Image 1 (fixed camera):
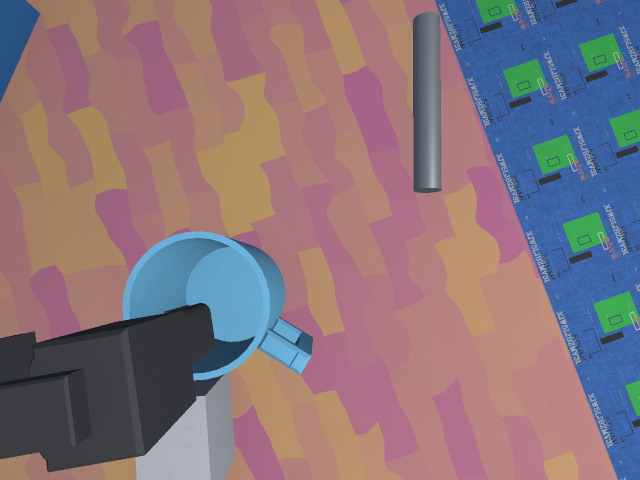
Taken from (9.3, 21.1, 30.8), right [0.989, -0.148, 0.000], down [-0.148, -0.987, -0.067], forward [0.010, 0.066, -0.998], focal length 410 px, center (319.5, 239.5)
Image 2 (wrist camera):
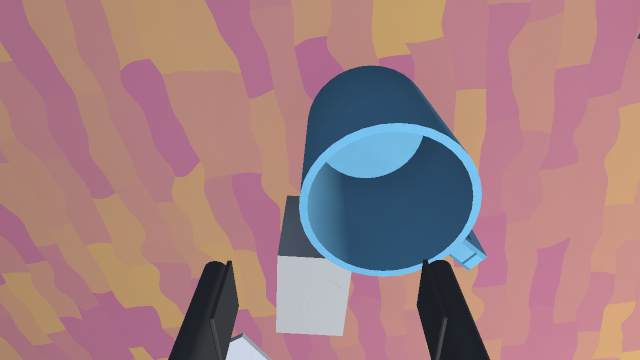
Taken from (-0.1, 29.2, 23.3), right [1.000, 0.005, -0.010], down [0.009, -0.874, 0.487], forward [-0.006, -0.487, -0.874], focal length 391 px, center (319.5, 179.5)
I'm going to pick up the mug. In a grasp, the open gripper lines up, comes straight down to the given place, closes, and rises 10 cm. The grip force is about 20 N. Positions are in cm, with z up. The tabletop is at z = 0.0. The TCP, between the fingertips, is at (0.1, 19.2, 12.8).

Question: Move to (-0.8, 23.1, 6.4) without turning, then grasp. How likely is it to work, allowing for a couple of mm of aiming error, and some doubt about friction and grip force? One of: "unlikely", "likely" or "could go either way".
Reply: unlikely

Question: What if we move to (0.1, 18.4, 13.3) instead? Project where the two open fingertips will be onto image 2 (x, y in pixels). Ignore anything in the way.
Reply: (235, 308) and (419, 307)

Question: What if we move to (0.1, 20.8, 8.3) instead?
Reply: (252, 182) and (402, 181)

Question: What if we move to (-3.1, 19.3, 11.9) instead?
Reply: (155, 261) and (330, 260)

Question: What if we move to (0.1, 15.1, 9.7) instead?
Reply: (257, 300) and (394, 299)
